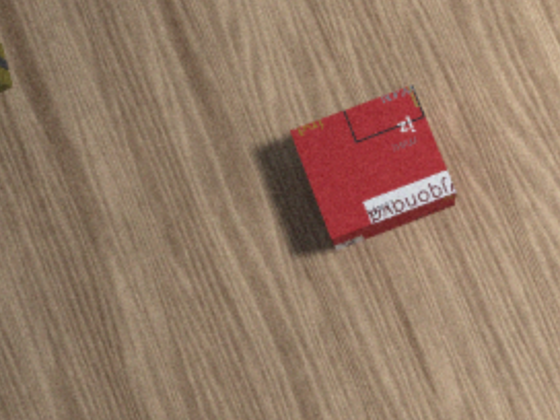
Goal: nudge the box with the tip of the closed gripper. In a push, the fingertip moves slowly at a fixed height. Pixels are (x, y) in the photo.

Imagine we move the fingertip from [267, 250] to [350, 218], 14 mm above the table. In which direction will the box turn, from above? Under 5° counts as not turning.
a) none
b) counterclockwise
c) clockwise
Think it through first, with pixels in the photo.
In the photo, it goes mostly right.
The center of mass is at [374, 168].
The push's line passes below the center of mass.
Pushing right, below the center of mass, turns it counterclockwise.
Answer: b
